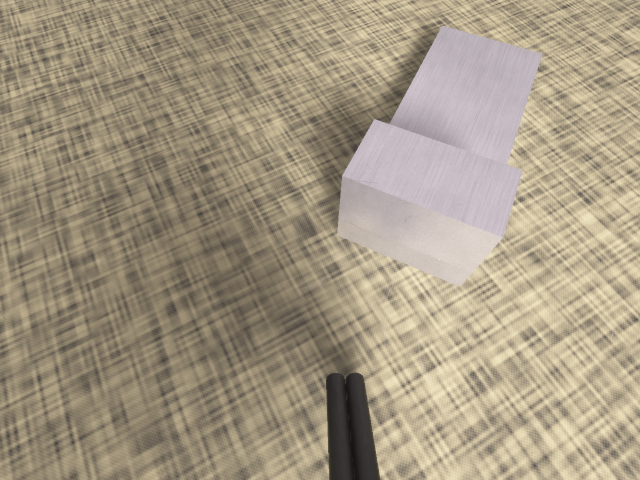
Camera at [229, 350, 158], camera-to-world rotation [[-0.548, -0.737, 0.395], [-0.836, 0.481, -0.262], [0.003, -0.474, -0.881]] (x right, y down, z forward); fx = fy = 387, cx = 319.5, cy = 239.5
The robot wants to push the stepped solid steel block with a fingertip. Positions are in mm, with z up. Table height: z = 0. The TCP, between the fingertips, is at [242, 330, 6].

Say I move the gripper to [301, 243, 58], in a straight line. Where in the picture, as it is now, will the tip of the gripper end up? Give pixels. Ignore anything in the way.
[452, 87]

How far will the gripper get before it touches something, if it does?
About 61 mm

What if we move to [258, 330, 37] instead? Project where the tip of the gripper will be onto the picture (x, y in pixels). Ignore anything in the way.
[323, 324]

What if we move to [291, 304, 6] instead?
[329, 250]
